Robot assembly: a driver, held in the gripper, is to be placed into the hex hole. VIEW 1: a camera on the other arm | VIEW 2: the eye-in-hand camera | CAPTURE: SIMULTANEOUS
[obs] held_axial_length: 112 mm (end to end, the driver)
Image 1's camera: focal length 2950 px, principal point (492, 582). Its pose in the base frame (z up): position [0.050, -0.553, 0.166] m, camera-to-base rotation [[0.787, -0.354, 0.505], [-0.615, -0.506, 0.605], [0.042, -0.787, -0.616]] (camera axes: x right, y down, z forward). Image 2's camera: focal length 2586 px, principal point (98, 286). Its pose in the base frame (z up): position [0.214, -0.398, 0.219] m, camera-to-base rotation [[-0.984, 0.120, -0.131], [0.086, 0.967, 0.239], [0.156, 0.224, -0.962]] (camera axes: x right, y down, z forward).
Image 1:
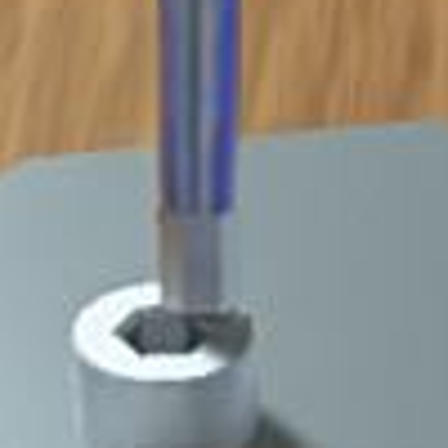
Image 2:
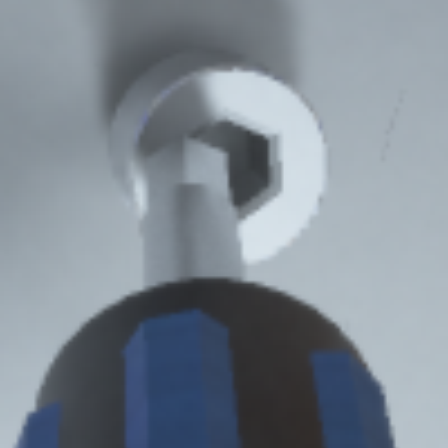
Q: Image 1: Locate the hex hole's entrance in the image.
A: (164, 330)
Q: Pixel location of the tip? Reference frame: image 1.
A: (199, 308)
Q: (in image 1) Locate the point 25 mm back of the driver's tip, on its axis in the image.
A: (199, 44)
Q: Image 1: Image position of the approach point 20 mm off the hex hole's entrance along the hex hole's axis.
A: (158, 142)
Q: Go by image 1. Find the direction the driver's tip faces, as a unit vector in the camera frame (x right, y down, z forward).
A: [-0.04, 0.93, 0.37]
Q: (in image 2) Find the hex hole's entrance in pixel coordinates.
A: (229, 168)
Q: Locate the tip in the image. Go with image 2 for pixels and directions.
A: (186, 175)
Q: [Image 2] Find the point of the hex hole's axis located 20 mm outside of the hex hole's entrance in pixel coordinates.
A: (284, 215)
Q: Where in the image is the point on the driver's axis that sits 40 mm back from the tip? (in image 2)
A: (205, 415)
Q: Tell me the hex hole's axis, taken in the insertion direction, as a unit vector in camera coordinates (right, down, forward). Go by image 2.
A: [-0.16, -0.22, 0.96]
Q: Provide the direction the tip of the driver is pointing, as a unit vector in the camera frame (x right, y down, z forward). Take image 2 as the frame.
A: [0.00, -0.45, 0.89]
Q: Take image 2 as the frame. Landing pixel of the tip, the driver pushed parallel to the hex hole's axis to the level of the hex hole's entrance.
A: (183, 172)
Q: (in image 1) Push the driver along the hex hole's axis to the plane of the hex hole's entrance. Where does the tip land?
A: (199, 317)
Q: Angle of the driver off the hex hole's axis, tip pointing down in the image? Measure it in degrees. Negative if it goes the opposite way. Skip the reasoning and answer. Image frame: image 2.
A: -14
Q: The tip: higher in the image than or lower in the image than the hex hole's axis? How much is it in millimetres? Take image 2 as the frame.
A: lower, 0.3 mm
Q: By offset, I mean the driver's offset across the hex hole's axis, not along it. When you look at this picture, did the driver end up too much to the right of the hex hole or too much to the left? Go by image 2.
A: left
